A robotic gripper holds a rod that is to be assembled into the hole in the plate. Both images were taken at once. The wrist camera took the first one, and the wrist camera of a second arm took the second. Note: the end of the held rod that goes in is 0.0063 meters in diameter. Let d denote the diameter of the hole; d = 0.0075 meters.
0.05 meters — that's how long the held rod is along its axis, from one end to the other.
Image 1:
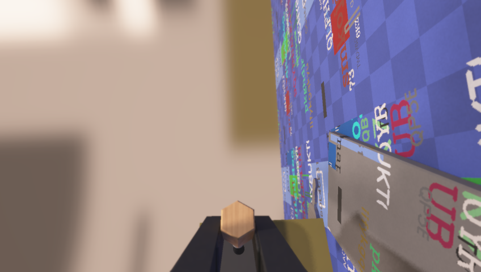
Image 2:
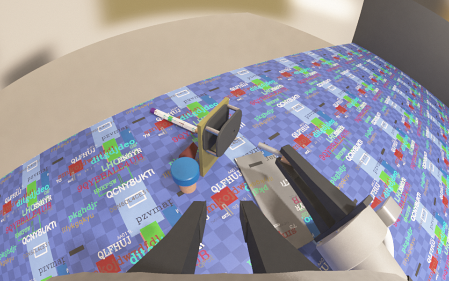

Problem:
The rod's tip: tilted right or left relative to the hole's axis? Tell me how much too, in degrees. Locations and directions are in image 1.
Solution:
left, 1.5°

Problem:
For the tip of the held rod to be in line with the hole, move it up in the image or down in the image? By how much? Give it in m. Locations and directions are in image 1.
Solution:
up, 0.0006 m
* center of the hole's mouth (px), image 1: (238, 248)
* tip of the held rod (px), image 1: (238, 241)
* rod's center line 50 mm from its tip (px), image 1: (237, 219)
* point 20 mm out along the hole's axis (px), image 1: (237, 244)
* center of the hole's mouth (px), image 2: (233, 132)
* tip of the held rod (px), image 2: (258, 144)
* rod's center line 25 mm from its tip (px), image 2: (278, 153)
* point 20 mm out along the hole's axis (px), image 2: (248, 139)
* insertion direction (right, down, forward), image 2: [-0.87, -0.39, 0.31]
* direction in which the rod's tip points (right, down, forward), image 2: [-0.87, -0.40, 0.28]
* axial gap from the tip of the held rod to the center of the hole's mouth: 0.0329 m
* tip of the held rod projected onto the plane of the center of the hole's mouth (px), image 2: (233, 133)
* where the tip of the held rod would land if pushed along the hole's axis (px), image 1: (239, 249)
